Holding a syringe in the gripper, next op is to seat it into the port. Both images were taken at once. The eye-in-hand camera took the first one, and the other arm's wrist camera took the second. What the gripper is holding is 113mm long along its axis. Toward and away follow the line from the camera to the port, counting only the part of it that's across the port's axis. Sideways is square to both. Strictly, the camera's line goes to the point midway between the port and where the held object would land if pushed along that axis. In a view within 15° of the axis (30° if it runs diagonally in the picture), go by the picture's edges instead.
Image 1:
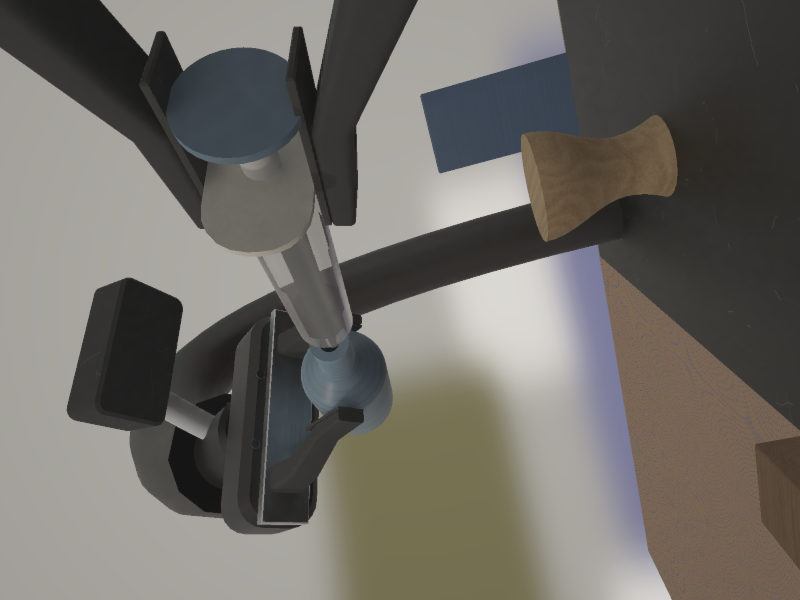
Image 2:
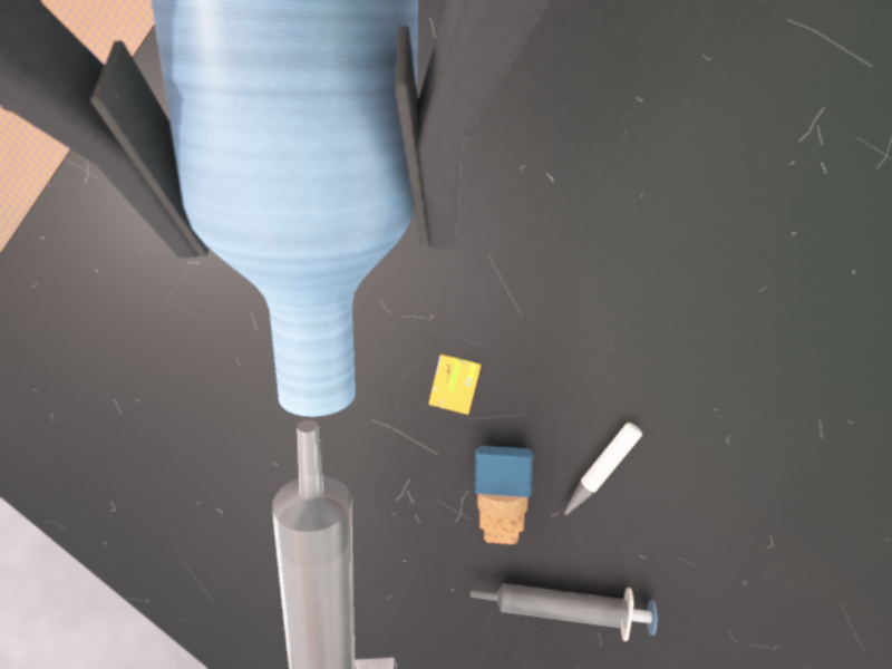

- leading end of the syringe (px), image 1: (333, 341)
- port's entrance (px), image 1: (329, 342)
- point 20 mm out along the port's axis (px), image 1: (319, 321)
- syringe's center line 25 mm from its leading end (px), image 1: (322, 315)
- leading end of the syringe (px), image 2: (307, 426)
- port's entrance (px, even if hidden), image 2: (317, 394)
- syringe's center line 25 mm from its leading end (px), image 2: (313, 519)
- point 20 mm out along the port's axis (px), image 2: (323, 479)
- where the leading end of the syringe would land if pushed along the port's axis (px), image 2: (304, 385)
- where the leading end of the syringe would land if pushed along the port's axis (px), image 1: (337, 350)

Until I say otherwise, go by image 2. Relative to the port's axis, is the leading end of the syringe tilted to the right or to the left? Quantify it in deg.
0.9° right

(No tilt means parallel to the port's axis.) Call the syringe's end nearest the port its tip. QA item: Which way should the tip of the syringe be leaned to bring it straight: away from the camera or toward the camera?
The tip should be leaned 2.2° away from the camera.

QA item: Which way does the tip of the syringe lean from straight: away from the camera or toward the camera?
The tip leans 2.2° toward the camera.

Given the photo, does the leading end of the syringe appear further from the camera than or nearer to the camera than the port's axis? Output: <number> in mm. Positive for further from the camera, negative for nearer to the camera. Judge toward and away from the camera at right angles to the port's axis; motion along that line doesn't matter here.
4

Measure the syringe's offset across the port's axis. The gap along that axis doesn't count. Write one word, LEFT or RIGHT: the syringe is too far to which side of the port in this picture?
LEFT
